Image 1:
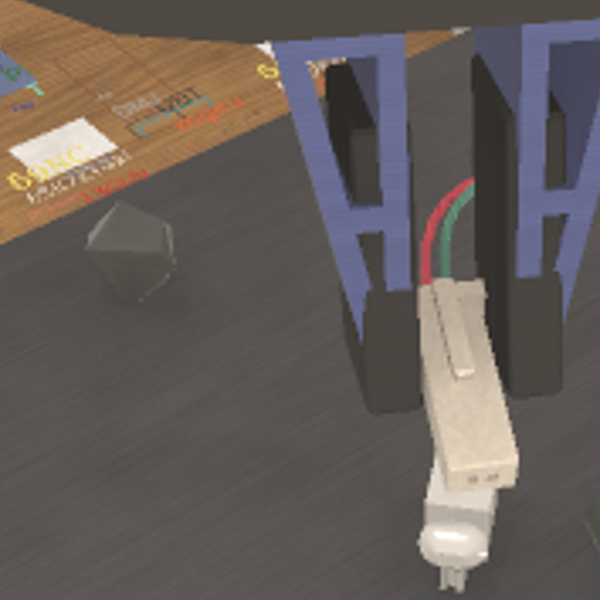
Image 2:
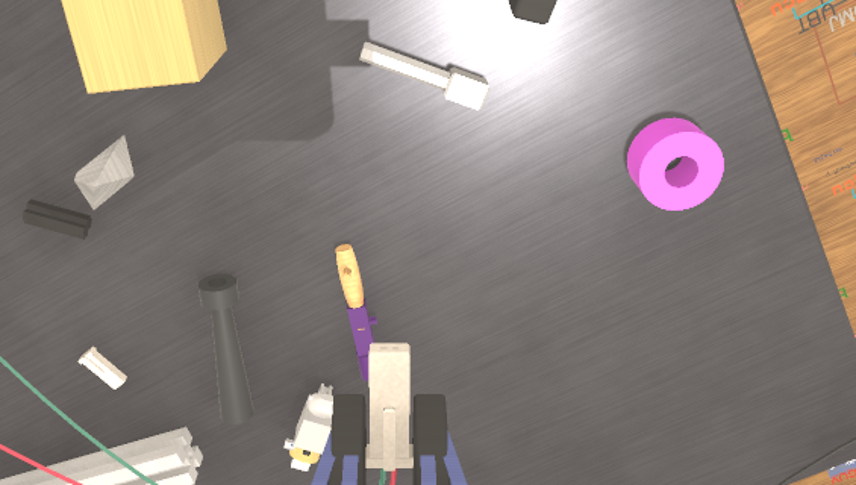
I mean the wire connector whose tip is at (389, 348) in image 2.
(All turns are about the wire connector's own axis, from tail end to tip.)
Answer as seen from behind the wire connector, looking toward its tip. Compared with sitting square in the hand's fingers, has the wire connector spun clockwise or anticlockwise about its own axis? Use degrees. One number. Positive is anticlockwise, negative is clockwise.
0
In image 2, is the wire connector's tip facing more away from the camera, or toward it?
toward
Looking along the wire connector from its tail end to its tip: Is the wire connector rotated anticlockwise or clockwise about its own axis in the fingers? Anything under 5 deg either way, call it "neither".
neither
